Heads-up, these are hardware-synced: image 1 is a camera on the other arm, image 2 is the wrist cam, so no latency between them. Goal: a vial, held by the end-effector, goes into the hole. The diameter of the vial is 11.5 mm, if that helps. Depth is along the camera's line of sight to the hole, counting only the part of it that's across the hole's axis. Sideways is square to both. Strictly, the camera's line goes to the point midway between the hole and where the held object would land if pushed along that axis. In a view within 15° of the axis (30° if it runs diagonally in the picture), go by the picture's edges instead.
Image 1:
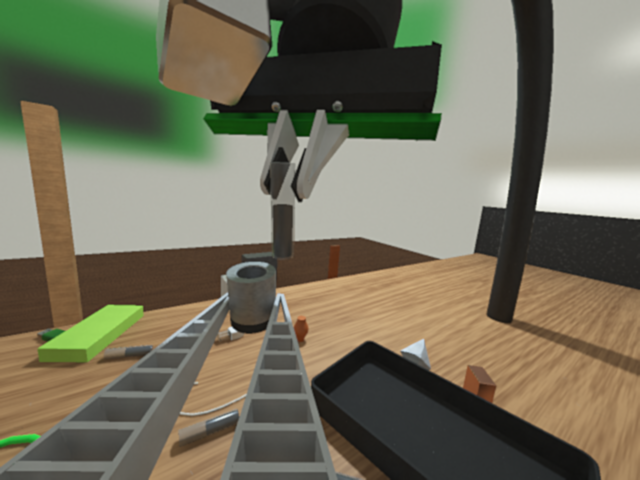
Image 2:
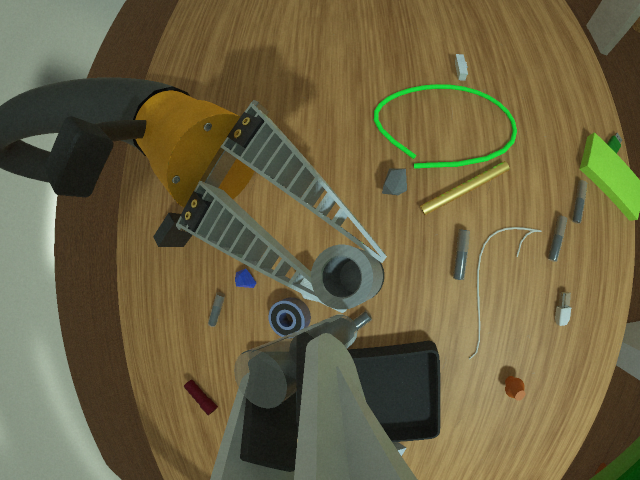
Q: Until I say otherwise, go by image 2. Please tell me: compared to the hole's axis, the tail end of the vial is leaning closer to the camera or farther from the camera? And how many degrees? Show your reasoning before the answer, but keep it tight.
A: If it were straight, the vial would be seen about 22° from end-on
It's seen about 22° from end-on
Its tail end leans 22 - 22 = 0°
So: 0°
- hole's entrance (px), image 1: (251, 271)
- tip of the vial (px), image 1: (282, 255)
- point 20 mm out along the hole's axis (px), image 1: (249, 231)
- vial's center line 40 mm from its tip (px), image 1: (282, 176)
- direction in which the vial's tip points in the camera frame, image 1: [-0.05, 0.94, 0.33]
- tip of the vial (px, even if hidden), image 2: (341, 330)
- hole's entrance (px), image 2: (340, 277)
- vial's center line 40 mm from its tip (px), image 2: (276, 370)
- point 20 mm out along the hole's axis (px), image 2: (318, 278)
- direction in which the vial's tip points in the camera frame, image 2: [0.39, 0.12, 0.91]
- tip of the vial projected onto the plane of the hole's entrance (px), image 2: (344, 328)
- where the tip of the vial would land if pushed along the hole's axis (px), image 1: (282, 262)
